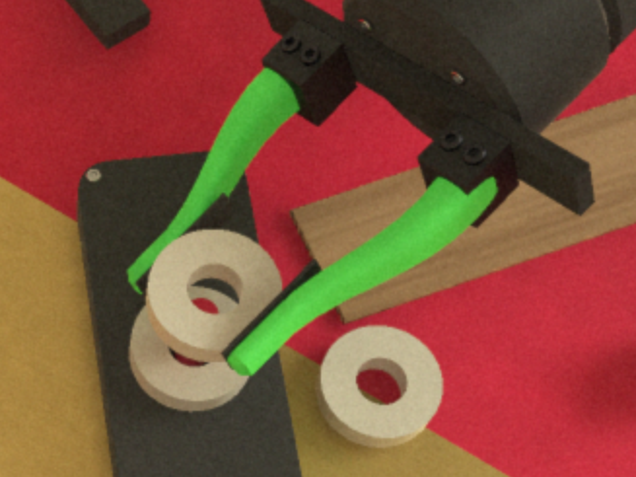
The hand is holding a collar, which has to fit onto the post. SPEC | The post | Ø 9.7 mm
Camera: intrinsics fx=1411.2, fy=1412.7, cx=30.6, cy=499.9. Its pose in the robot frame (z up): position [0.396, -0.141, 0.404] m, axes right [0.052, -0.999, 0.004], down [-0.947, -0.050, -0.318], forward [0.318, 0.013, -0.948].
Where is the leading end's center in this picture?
(211, 302)

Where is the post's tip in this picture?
(201, 313)

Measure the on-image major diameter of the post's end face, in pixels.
35

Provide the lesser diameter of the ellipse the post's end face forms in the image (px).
31

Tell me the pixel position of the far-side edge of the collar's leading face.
(227, 246)

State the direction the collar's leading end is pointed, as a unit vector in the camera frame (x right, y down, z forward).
[0.01, 0.32, 0.95]

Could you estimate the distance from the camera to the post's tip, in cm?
40.5 cm

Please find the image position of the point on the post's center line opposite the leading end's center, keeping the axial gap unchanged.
(202, 309)

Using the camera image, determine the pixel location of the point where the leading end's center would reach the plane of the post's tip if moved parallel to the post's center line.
(210, 306)

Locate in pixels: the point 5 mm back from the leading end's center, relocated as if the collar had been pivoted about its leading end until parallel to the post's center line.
(214, 294)

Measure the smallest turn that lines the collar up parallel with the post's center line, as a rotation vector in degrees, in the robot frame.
[1, 0, 0]

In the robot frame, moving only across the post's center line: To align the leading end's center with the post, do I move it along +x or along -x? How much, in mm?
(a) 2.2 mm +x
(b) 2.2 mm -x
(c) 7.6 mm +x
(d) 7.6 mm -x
b

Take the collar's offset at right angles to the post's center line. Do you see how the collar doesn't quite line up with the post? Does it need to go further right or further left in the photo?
It needs to go further left.

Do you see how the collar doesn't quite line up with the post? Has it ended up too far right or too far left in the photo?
It's ended up too far right.

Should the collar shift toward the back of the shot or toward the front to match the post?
Toward the front

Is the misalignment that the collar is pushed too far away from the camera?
Yes

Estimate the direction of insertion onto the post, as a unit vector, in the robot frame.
[0.00, 0.00, -1.00]

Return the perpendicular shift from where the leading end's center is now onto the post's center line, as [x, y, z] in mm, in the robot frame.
[-2.2, 2.5, 0.0]
